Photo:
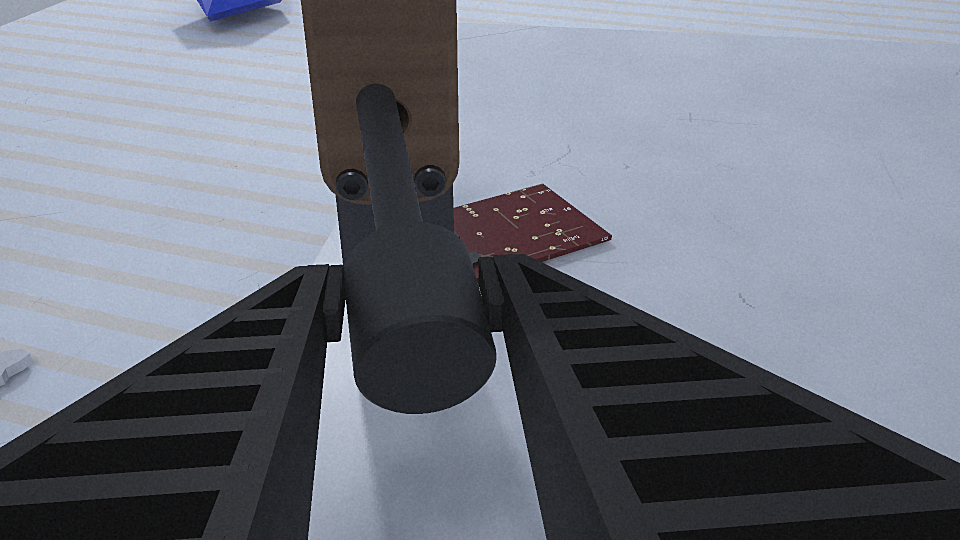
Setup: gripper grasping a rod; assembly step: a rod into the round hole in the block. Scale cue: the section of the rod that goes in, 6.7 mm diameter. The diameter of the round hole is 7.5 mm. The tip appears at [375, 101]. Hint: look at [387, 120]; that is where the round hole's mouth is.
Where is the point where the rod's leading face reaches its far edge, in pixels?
[375, 118]
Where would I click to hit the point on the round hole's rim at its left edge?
[365, 120]
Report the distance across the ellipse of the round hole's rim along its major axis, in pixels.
44 px
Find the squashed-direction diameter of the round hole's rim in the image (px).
40 px
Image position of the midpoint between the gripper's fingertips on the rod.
[412, 274]
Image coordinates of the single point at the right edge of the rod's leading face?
[395, 100]
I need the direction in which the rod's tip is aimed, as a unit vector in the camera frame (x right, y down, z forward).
[-0.18, -0.65, 0.73]
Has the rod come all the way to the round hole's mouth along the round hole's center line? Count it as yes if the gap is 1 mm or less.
Yes
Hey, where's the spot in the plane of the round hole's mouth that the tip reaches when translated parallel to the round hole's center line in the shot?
[375, 99]
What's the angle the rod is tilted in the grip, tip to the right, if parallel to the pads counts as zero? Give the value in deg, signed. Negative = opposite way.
-5.2
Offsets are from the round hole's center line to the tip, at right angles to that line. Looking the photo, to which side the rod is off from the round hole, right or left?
Left
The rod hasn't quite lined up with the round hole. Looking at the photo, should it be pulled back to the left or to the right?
It should be pulled back to the right.
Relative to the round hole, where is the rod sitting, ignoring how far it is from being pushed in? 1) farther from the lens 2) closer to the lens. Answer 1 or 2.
2
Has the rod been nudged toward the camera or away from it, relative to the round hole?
Toward it
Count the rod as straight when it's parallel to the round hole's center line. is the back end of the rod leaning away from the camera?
yes
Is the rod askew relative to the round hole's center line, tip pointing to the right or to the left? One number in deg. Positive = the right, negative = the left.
-5.7
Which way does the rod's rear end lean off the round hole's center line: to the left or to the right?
Right
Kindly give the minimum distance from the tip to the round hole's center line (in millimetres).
4.3 mm
